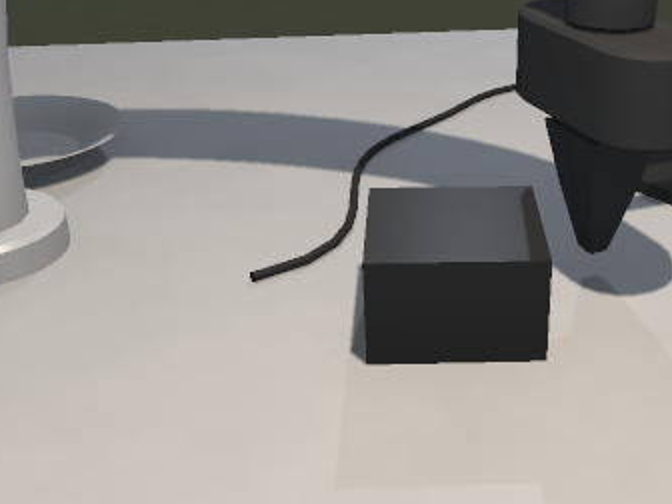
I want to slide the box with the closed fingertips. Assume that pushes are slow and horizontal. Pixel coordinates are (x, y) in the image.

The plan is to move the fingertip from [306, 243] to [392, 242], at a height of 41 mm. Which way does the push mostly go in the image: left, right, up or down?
right

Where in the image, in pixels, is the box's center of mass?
[454, 270]

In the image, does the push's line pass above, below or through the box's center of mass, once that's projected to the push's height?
Through it

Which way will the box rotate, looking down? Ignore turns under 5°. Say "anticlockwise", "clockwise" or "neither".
neither
